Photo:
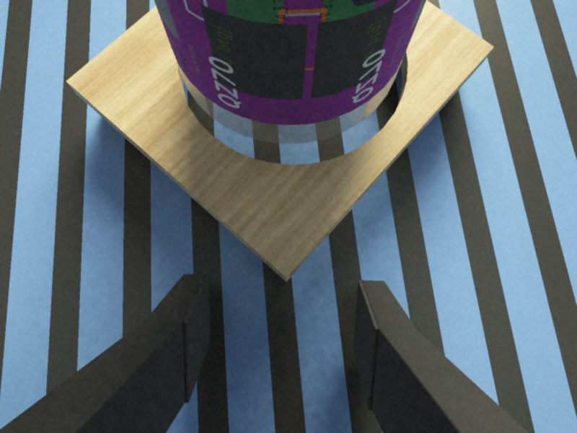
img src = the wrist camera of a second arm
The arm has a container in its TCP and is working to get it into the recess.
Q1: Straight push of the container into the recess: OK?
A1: Yes. It's lined up and straight, so push it straight in.
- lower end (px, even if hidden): (288, 46)
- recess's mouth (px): (293, 58)
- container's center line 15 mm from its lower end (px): (289, 8)
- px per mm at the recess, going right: 3.4
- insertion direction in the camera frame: [-0.01, 0.29, 0.96]
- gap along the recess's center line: 7.9 mm
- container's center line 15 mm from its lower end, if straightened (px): (289, 8)
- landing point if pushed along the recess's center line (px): (288, 63)
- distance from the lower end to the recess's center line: 2.3 mm
